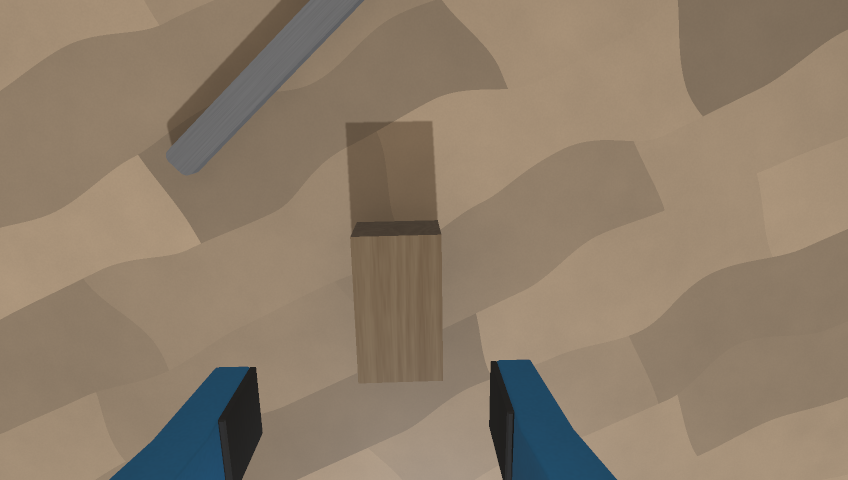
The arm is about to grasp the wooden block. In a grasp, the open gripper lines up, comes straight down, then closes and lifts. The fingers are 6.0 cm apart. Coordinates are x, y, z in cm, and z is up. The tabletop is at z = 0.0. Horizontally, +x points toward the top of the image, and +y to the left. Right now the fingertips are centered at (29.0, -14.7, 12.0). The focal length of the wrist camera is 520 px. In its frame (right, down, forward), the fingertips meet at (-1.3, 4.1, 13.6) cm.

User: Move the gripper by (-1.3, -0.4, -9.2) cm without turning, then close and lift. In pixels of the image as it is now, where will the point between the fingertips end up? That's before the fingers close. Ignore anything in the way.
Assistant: (398, 309)

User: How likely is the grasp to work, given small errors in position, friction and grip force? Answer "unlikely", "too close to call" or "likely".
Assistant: too close to call
